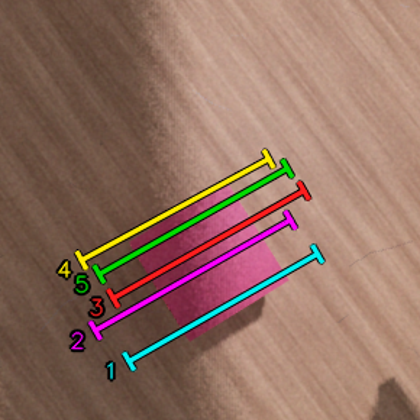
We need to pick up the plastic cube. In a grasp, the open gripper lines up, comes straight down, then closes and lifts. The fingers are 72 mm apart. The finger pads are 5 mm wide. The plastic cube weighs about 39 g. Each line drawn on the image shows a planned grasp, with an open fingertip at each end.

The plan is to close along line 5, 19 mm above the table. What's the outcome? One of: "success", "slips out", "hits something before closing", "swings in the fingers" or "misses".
success
